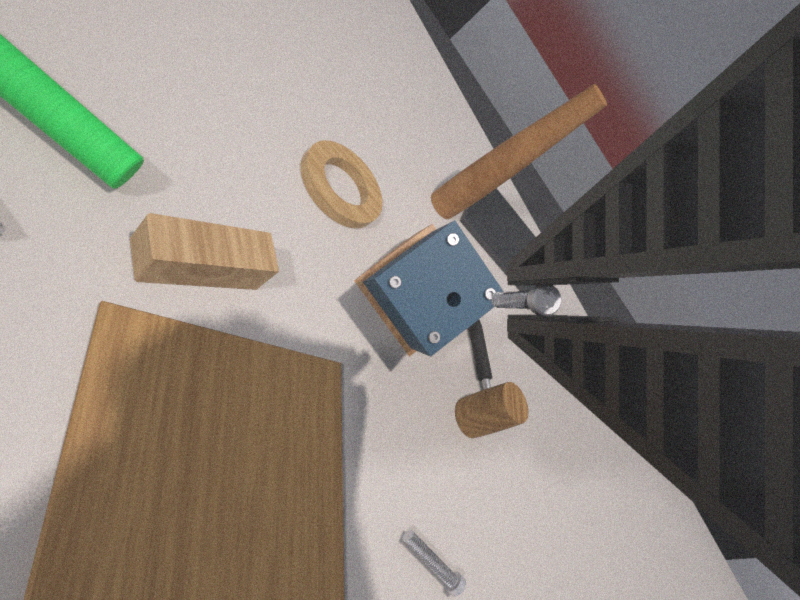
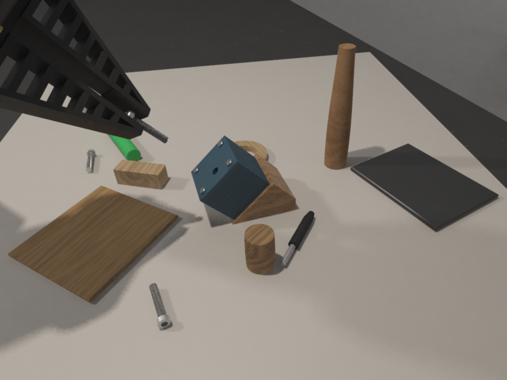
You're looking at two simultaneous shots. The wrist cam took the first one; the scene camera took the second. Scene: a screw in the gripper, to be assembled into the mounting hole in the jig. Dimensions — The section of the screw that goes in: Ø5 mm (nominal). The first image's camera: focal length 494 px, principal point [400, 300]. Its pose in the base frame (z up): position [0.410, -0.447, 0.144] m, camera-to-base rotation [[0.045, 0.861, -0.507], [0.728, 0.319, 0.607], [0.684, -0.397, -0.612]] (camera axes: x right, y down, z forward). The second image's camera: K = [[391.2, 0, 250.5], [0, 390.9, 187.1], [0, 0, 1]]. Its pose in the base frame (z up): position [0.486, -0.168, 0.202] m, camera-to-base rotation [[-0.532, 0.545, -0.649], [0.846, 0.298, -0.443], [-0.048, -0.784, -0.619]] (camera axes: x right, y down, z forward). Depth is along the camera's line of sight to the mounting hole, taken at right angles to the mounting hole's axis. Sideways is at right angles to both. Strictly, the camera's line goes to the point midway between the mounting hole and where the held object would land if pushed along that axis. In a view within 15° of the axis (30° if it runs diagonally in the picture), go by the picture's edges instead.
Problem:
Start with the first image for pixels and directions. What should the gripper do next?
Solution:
It's lined up and straight, so slide it straight in.
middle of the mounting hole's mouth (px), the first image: [453, 299]
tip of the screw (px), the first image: [498, 299]
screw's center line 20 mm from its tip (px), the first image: [528, 299]
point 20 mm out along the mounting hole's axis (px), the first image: [471, 299]
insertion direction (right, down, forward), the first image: [-0.21, 0.00, 0.98]
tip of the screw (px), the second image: [166, 140]
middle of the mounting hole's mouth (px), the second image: [215, 171]
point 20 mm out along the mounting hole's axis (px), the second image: [193, 157]
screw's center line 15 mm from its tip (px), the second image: [147, 128]
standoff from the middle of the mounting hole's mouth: 42.8 mm
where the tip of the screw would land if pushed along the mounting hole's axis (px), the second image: [215, 171]
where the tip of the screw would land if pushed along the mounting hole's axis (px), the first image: [453, 300]
